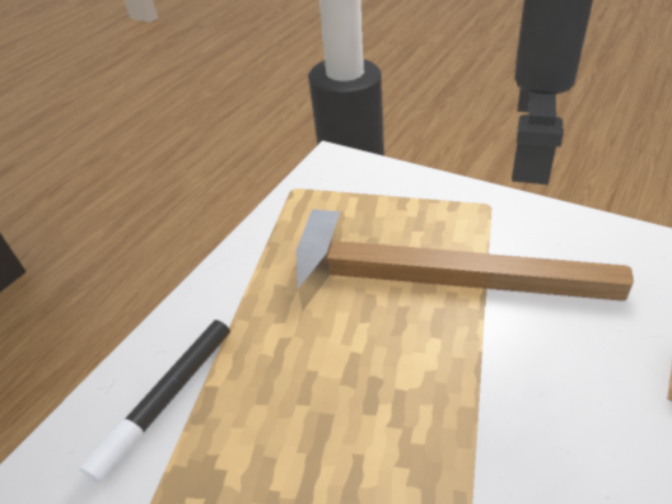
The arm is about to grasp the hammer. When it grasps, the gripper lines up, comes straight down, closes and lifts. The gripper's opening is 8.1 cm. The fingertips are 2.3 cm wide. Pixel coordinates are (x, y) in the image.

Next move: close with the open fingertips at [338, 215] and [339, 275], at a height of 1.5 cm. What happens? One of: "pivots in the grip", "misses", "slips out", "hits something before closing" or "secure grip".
secure grip
